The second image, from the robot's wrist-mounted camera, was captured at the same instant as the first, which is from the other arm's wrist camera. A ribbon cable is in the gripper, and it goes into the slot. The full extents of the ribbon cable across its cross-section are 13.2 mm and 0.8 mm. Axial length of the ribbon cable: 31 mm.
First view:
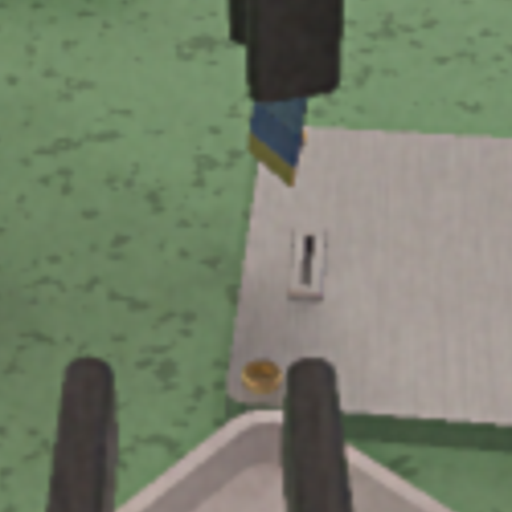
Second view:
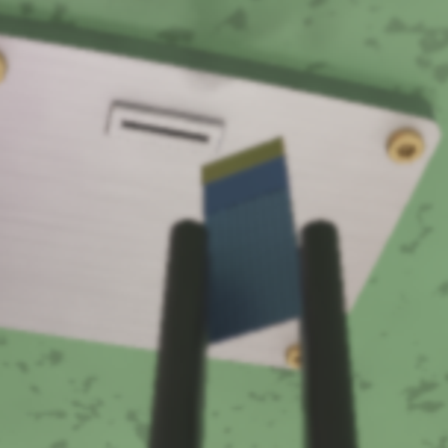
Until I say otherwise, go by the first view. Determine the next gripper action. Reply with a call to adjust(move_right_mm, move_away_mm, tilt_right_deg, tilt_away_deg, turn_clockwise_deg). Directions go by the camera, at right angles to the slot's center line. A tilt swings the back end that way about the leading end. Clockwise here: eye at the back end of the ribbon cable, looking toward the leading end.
adjust(7.6, -10.1, -5, -2, 40)
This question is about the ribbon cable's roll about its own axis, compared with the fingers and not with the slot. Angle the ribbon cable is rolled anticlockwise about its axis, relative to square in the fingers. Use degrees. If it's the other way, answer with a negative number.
+24.3
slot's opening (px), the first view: [308, 258]
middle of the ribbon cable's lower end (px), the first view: [269, 168]
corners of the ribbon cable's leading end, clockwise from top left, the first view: [246, 150], [250, 149], [294, 187], [290, 188]
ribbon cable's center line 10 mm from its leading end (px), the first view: [277, 118]
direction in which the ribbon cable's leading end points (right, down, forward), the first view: [-0.08, 0.71, 0.70]
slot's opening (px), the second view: [165, 132]
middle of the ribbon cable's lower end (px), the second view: [241, 152]
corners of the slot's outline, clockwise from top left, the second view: [123, 121], [208, 136], [206, 143], [121, 128]
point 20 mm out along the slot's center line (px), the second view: [163, 218]
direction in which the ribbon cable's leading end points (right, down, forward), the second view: [-0.06, -0.78, 0.62]
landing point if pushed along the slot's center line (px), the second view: [238, 104]
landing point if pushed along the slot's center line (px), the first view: [267, 221]
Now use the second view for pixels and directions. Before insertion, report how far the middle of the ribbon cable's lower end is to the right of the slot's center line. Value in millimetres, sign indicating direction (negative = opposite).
+12
